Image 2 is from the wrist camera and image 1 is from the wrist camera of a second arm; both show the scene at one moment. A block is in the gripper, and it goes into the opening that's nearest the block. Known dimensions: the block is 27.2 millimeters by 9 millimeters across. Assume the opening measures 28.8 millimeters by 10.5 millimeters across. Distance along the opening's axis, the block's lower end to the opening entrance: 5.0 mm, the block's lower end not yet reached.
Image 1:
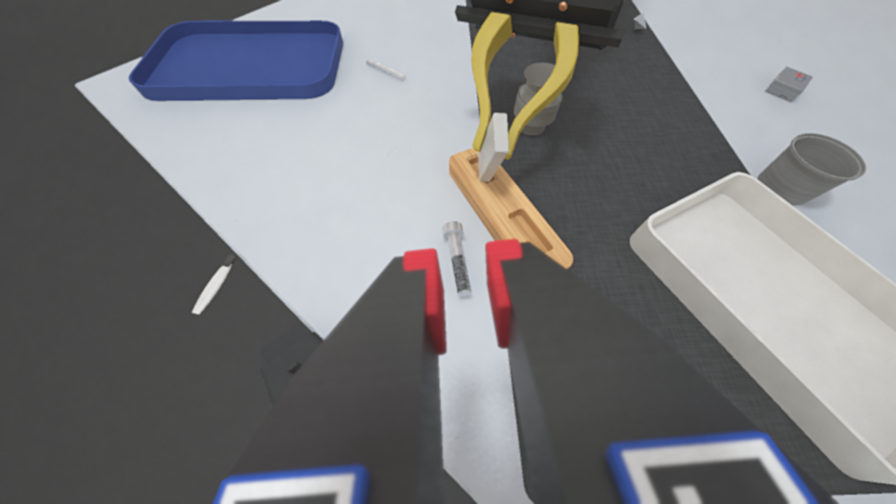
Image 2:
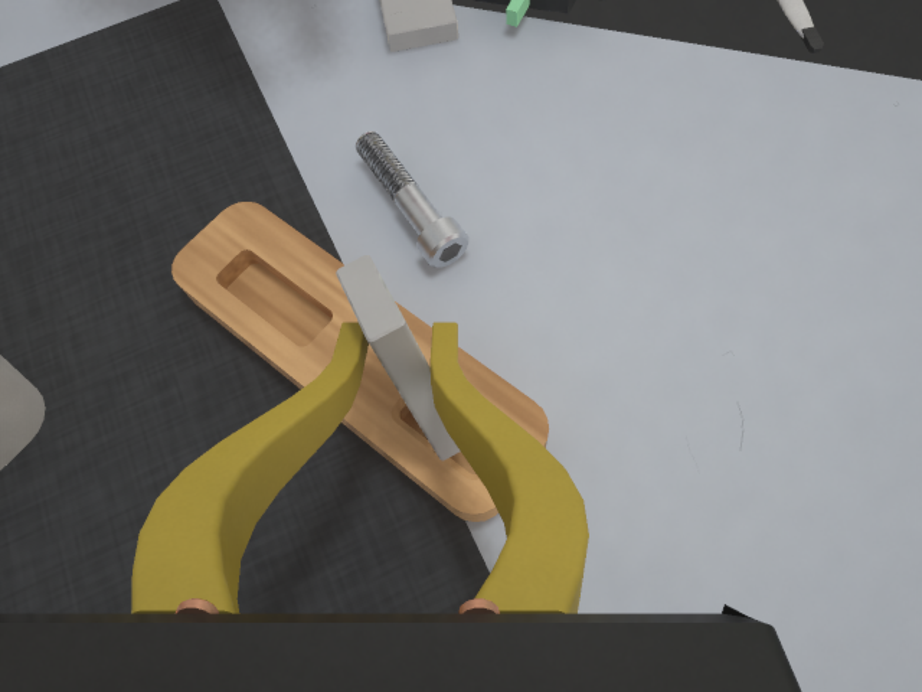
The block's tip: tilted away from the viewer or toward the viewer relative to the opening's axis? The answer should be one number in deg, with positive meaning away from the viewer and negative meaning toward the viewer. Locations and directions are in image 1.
+19

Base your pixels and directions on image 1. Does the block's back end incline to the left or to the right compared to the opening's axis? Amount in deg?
9° right

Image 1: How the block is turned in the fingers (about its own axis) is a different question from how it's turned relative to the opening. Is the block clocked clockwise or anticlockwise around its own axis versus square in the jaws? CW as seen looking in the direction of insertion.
anticlockwise

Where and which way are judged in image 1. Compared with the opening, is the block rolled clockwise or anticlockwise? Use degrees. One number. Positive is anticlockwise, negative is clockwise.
-25

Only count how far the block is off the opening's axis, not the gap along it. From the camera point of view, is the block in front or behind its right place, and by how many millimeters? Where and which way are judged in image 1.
In front, 2.1 mm

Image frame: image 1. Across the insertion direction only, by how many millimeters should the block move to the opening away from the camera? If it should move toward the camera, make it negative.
+2.1 mm

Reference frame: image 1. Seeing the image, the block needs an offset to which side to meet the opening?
The left
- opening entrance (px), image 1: (481, 168)
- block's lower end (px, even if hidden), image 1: (483, 165)
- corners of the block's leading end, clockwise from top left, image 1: (478, 150), (488, 150), (489, 181), (479, 181)
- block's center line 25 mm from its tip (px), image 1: (491, 150)
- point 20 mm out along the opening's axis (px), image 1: (484, 149)
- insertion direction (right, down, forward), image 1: [-0.02, 0.49, 0.87]
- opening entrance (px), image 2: (446, 429)
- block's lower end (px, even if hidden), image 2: (438, 418)
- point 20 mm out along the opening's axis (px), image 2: (440, 406)
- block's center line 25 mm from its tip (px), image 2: (406, 363)
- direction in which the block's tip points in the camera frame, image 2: [0.28, 0.62, 0.73]
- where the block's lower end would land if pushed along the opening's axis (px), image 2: (439, 423)
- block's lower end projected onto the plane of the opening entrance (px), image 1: (483, 170)

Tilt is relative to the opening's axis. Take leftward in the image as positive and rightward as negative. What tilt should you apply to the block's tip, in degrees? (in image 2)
8°

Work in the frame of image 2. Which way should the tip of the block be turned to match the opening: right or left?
Left
